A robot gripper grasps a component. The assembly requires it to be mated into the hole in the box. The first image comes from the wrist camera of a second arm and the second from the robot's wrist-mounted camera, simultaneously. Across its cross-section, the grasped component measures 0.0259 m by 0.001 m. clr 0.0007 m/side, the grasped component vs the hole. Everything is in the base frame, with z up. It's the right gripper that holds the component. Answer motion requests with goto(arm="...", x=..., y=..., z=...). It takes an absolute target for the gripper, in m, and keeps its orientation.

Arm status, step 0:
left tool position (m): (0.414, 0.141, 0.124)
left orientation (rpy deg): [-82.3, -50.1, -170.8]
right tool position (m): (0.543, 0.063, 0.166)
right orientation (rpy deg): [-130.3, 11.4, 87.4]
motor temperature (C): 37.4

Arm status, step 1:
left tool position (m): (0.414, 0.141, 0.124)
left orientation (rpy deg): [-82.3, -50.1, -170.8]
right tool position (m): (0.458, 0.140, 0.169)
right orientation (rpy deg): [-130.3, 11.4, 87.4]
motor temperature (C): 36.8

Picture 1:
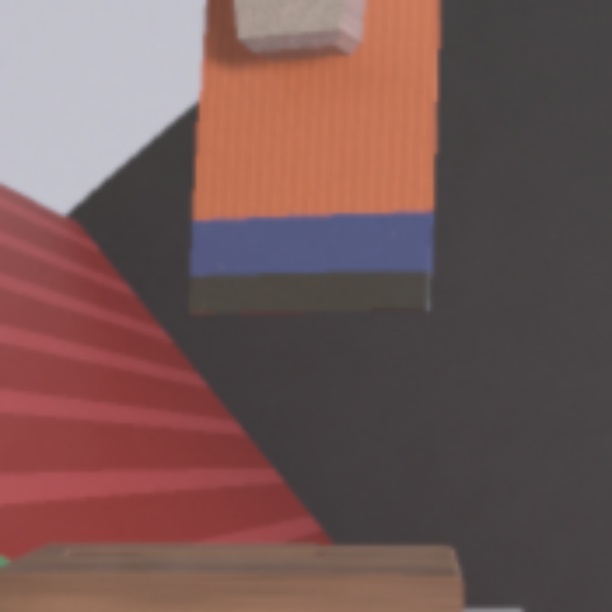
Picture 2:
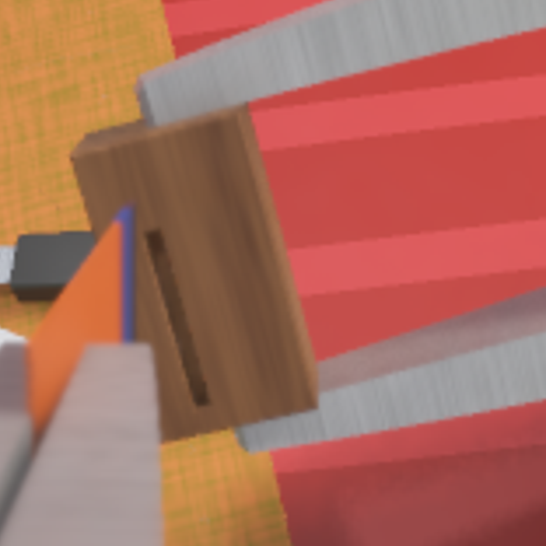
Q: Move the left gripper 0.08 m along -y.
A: goto(arm="left", x=0.414, y=0.061, z=0.124)
